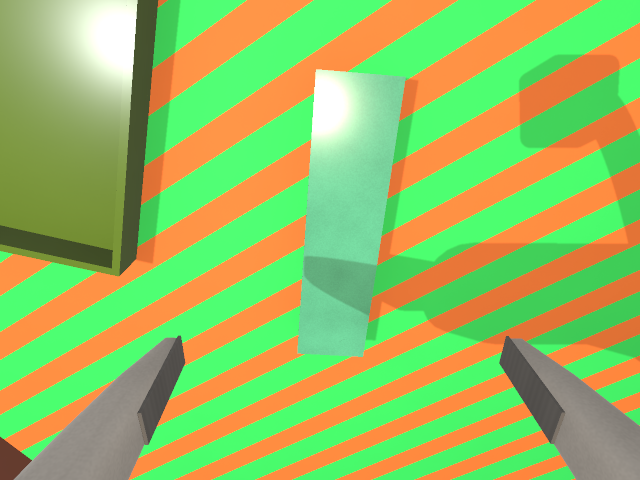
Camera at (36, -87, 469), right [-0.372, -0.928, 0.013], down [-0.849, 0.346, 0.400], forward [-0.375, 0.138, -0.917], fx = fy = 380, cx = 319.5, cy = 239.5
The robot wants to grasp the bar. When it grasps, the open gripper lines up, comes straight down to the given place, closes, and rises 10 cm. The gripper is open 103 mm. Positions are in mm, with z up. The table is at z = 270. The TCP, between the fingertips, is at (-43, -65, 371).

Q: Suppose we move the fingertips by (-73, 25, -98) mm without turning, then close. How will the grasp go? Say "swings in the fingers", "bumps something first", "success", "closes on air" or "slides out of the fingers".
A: slides out of the fingers
